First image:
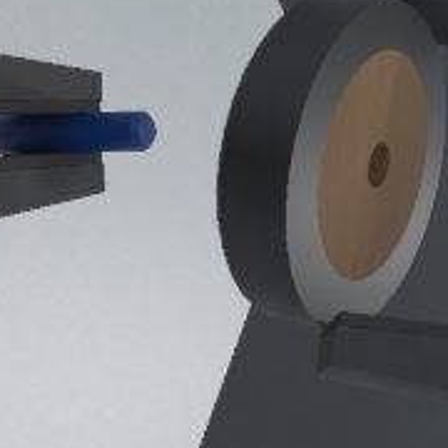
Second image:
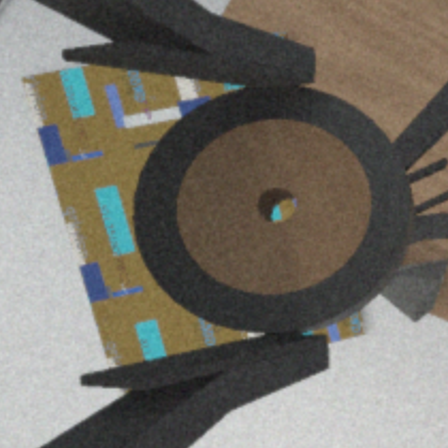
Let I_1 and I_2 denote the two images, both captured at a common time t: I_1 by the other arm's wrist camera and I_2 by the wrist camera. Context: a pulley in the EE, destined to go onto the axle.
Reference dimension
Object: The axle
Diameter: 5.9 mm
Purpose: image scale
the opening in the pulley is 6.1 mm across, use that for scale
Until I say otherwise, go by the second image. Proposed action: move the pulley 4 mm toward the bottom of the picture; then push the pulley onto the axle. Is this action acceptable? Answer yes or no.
No. Swing the pulley's back end 12 degrees toward the bottom of the picture, pivoting on its leading end. Then make that move, and guide it straight on.
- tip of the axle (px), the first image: x=147, y=130
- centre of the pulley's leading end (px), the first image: x=314, y=153
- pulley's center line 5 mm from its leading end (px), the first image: x=347, y=159
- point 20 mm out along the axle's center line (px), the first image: x=275, y=126
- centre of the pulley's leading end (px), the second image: x=290, y=215
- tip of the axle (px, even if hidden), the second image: x=321, y=233
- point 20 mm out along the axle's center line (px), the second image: x=298, y=237
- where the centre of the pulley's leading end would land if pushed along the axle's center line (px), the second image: x=322, y=213
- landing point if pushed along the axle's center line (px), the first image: x=139, y=157
